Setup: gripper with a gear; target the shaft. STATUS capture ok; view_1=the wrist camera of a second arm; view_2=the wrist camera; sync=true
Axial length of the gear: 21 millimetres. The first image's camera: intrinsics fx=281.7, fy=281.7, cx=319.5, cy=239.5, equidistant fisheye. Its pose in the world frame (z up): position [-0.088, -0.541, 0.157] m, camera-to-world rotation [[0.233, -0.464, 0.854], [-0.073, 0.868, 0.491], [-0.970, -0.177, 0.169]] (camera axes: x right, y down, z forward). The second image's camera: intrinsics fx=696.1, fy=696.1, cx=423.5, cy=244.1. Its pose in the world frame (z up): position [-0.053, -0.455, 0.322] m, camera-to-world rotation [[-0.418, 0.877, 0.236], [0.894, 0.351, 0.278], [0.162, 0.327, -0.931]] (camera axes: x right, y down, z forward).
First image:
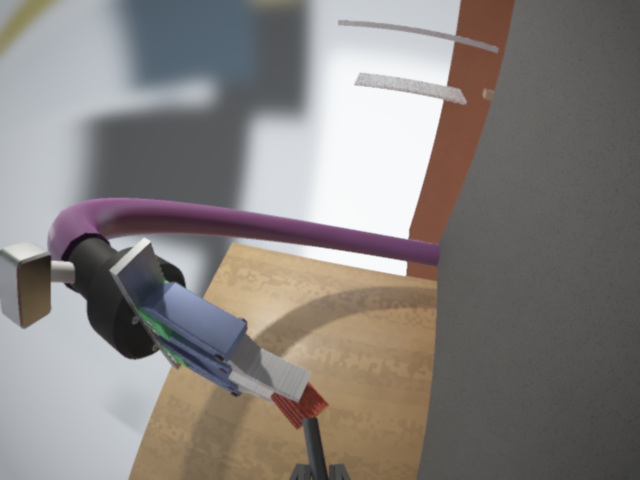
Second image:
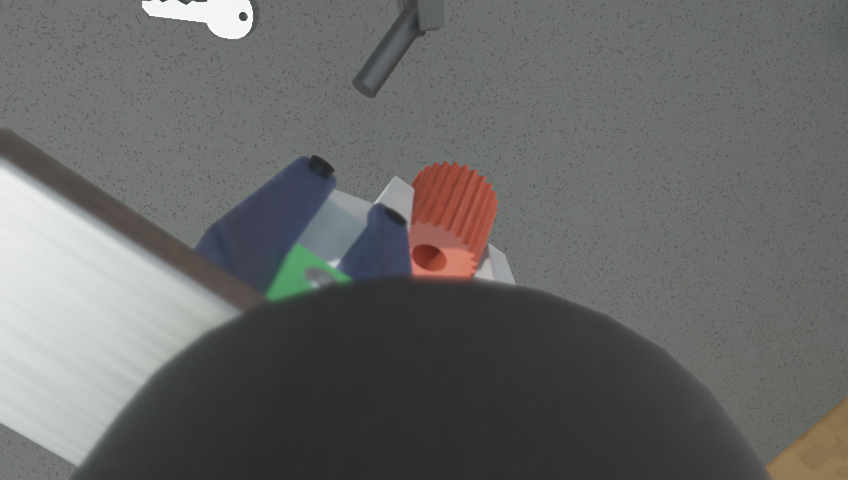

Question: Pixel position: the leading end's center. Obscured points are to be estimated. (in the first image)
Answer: (313, 417)
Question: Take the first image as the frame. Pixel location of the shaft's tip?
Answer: (309, 418)
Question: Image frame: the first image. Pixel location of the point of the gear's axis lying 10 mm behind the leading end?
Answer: (300, 403)
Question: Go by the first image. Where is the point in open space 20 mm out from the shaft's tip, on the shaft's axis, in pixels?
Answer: (302, 372)
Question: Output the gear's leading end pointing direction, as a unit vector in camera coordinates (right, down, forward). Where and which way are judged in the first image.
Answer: [0.65, 0.58, -0.49]
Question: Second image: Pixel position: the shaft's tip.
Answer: (363, 89)
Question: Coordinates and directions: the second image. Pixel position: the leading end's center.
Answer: (454, 197)
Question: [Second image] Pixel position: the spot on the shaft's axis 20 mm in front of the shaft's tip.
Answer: (312, 160)
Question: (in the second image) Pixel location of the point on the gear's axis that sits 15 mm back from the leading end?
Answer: (437, 238)
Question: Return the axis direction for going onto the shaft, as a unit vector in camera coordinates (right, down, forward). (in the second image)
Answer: [0.52, -0.82, 0.23]
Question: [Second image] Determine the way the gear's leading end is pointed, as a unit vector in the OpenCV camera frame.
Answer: [0.29, -0.66, 0.69]
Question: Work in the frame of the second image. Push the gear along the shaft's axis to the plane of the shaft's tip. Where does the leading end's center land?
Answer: (466, 178)
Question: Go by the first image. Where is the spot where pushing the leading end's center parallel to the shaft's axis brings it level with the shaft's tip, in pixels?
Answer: (315, 428)
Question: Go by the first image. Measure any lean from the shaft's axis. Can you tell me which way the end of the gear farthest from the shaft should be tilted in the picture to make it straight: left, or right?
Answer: Right
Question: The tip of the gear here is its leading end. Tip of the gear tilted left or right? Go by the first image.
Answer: Right
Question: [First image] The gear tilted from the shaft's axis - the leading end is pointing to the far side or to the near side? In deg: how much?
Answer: Far side, 5 degrees
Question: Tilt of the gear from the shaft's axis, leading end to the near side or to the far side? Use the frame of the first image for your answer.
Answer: Far side
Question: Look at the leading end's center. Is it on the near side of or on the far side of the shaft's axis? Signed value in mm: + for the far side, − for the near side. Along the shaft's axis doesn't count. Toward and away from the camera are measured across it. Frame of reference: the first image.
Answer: +32.5
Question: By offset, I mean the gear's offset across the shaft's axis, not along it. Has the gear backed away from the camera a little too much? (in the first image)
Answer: Yes
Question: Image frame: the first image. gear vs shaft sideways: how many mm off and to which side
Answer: 1.6 mm, right
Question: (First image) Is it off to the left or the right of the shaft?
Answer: right
